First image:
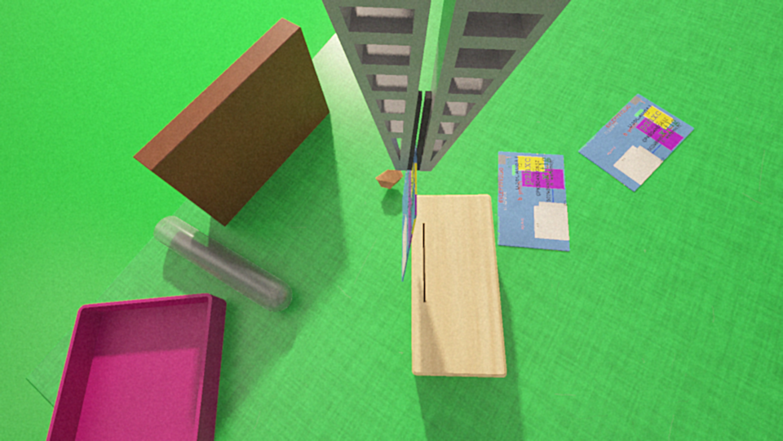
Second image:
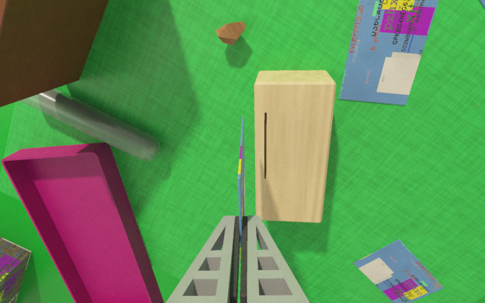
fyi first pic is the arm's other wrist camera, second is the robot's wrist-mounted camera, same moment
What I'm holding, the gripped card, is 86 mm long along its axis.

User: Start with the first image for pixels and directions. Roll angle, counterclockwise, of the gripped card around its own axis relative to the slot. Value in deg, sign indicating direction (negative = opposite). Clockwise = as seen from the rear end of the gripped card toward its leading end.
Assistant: 0

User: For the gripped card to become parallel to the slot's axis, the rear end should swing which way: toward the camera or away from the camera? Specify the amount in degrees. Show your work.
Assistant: Leading end at [402, 238]
50 mm back along its center line: [408, 198]
If it were straight, that would be at [398, 203]
The difference has a component of 5.3 px away from the camera
At about 1.88 px/mm, that's 5.3 / 1.88 = 2.8 mm
Its rear end leans asin(2.8 / 50) = 3° that way, so its leading end points toward the camera
Answer: toward, 3°

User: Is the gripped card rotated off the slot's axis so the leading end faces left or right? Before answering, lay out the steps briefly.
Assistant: Leading end at [402, 238]
50 mm back along its center line: [408, 198]
If it were straight, that would be at [398, 203]
The difference has a component of 10.5 px right
At about 2.07 px/mm, that's 10.5 / 2.07 = 5.1 mm
Its rear end leans asin(5.1 / 50) = 6° that way, so its leading end points left
Answer: left

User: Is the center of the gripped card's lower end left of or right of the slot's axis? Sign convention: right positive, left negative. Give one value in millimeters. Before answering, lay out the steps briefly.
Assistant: Leading end at [402, 238], slot at [424, 261]
Gap along the axis ≈ 27.6 mm
Pushed straight in, it lands at [404, 252]
Its miss has a component of 19.2 px left
Scale that way ≈ 1.5 px/mm
Offset = 19.2 / 1.5 = 12.8 mm
Answer: -12.8

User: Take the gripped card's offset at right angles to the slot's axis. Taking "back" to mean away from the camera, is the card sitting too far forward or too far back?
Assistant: too far back

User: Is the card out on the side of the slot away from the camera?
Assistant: Yes
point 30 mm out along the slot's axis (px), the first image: [424, 246]
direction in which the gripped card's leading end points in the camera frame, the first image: [-0.02, 0.44, 0.90]
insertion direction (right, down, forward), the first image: [0.08, 0.38, 0.92]
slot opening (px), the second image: [265, 147]
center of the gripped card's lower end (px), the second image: [243, 155]
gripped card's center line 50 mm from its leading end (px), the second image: [242, 193]
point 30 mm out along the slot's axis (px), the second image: [263, 166]
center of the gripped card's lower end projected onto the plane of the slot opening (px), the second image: [248, 139]
